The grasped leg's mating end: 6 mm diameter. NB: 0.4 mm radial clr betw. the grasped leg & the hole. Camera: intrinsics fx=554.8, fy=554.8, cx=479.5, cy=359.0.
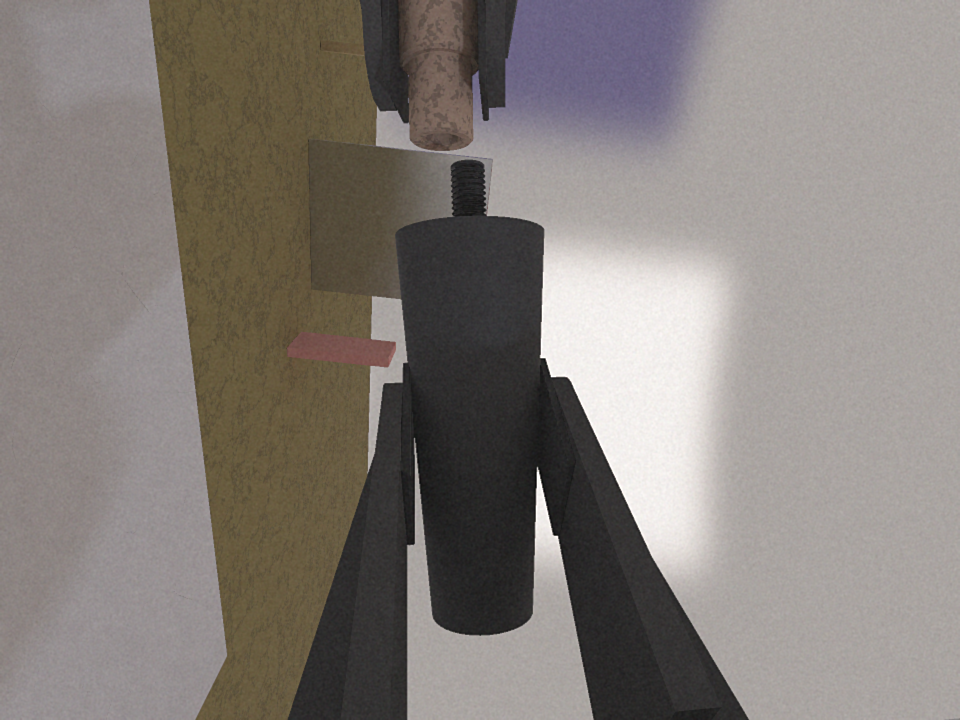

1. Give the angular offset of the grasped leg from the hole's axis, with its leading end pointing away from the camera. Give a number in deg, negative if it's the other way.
2
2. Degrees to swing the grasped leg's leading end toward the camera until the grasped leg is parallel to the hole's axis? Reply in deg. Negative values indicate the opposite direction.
2
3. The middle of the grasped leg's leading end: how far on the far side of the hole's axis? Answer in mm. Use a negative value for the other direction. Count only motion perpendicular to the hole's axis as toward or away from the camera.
-4.7
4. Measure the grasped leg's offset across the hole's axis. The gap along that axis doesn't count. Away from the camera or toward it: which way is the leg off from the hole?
toward
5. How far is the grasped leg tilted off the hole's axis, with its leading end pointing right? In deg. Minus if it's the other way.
-1
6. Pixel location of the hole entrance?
[441, 141]
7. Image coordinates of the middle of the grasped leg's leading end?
[467, 165]
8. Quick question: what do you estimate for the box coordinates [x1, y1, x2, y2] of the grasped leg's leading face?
[450, 159, 484, 171]
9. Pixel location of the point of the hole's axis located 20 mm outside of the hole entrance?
[443, 255]
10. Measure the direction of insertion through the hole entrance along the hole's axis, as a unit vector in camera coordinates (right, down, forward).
[-0.01, -1.00, -0.04]
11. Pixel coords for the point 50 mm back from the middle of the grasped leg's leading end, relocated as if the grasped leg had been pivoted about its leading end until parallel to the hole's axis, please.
[471, 458]
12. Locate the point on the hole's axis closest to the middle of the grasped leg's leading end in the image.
[442, 173]
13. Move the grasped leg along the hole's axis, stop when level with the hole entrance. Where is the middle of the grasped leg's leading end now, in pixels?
[467, 131]
